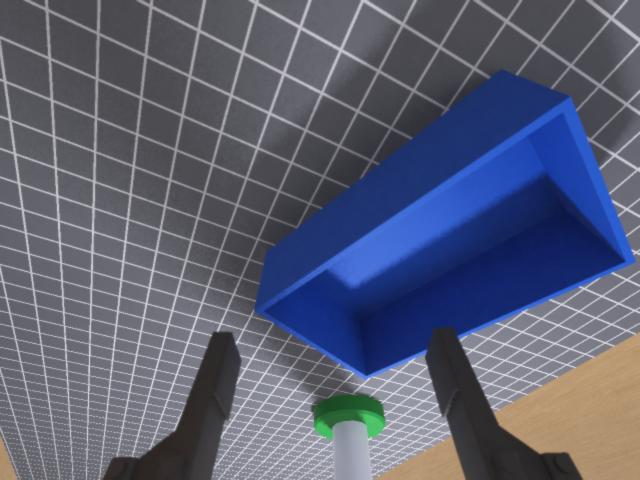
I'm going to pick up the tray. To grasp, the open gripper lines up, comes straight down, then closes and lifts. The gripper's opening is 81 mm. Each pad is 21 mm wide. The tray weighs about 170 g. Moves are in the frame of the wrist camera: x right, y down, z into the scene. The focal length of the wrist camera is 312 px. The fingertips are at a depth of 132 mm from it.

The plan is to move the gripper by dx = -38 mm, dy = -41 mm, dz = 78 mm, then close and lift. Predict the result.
It's held firmly, and lifts cleanly.
